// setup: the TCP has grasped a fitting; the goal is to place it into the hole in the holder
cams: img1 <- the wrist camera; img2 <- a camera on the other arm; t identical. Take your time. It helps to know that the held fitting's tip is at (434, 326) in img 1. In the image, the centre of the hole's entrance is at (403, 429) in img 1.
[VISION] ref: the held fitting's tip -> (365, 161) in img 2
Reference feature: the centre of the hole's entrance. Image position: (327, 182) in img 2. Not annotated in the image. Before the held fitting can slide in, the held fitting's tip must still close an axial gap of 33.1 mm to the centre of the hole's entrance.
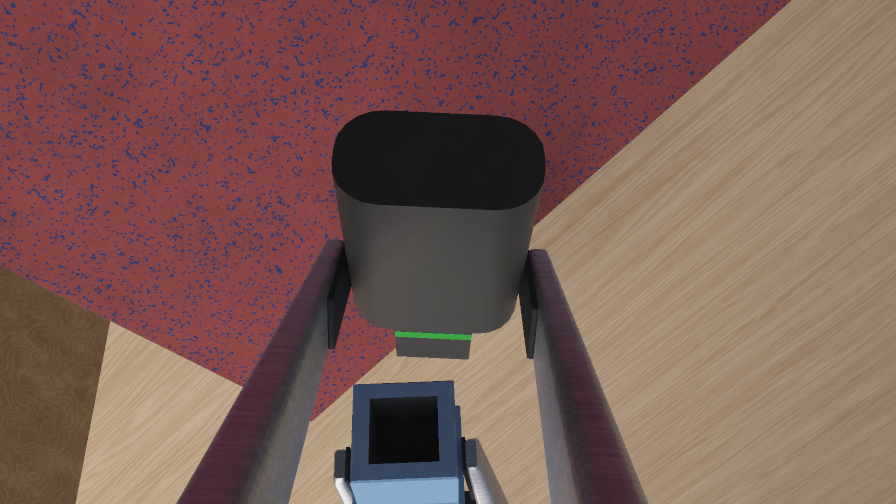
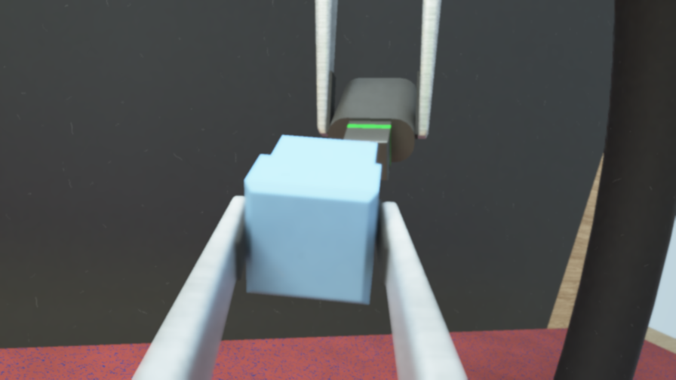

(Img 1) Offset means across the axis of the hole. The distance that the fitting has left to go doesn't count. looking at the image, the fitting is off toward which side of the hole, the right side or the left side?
the right side
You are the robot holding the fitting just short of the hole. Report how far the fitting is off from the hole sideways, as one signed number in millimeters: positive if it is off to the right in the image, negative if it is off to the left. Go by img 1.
+8 mm
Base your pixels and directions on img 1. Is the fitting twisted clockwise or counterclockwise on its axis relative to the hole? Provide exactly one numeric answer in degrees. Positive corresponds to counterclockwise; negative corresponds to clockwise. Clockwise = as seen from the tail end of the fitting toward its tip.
-4.4
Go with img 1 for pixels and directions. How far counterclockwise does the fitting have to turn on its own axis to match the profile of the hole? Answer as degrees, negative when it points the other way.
4.4
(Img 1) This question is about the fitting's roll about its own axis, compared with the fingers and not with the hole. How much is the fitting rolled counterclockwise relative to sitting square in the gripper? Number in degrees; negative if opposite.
0.0
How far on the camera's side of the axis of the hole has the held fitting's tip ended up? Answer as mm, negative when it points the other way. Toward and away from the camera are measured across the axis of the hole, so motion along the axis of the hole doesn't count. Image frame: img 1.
-6
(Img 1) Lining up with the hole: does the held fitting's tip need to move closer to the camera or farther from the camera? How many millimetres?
Closer, 6 mm
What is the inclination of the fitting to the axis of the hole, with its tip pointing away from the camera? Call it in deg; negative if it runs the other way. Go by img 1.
5.6
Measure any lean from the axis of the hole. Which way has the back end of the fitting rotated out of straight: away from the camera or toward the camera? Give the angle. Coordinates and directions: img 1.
Toward the camera, 5.6°
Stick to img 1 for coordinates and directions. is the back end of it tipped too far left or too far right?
right
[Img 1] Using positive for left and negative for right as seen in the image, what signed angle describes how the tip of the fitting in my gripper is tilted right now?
1.7°
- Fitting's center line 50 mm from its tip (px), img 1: (438, 175)
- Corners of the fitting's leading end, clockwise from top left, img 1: (403, 295), (468, 298), (466, 359), (398, 356)
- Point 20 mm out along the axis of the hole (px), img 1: (397, 390)
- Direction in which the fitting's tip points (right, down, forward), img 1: [-0.02, 0.49, 0.87]
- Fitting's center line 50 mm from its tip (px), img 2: (379, 101)
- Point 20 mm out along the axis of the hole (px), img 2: (336, 153)
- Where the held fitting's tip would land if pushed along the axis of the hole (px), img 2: (357, 209)
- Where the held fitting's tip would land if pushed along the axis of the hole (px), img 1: (438, 399)
